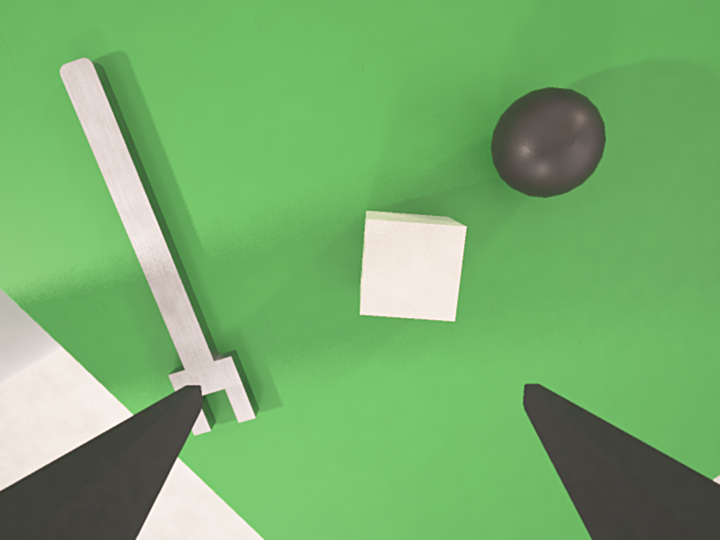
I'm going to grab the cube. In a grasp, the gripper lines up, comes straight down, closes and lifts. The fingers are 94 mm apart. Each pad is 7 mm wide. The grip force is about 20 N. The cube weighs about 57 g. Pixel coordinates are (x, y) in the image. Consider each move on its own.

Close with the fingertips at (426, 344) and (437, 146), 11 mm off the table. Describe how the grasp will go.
It's held firmly, and lifts cleanly.

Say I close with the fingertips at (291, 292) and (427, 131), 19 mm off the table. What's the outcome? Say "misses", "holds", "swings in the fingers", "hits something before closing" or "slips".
slips

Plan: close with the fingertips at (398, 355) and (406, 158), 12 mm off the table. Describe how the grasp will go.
It's held firmly, and lifts cleanly.

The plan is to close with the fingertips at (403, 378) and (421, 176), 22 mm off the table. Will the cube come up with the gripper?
Yes.

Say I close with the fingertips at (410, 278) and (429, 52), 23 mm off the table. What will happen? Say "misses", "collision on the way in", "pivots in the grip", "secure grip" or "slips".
collision on the way in

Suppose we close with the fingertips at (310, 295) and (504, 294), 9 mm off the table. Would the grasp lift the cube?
Yes.

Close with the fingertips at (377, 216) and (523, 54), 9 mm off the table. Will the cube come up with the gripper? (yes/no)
no

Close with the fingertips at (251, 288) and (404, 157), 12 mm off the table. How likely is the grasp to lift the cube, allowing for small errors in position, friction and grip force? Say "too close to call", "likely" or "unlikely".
unlikely

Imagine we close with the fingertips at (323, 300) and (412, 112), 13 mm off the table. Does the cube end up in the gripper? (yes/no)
no

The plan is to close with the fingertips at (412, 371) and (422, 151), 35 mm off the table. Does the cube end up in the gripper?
Yes.

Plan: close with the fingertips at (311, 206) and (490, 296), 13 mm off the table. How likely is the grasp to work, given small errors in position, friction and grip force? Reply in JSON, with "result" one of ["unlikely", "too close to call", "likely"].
{"result": "likely"}
